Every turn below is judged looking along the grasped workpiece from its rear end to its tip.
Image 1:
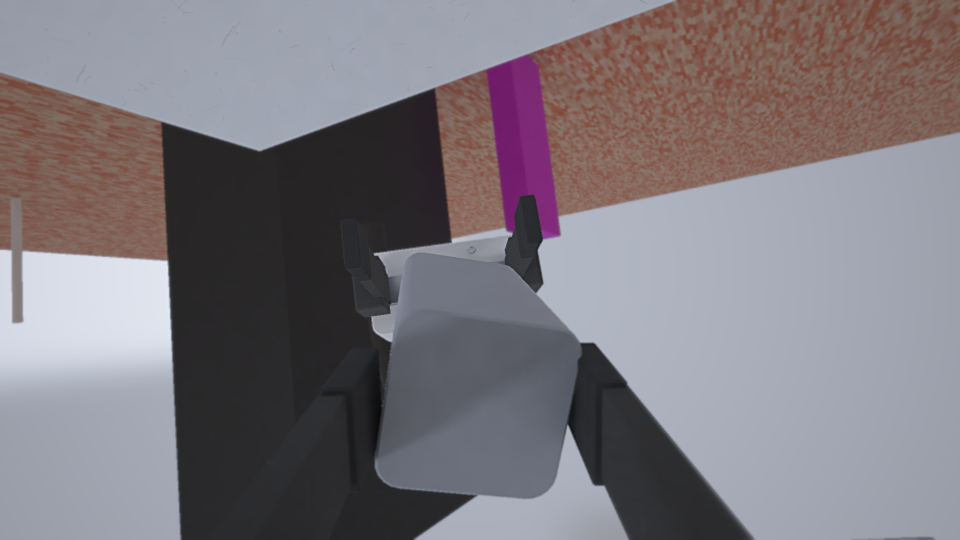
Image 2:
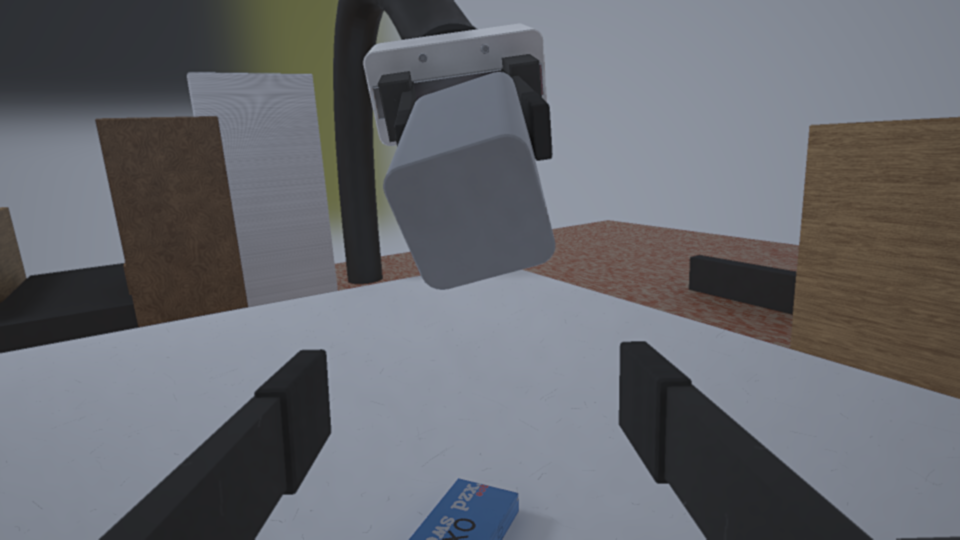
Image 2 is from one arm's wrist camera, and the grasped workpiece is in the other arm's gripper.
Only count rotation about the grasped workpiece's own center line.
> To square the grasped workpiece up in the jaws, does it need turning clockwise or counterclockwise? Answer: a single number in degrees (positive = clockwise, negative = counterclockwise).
-11
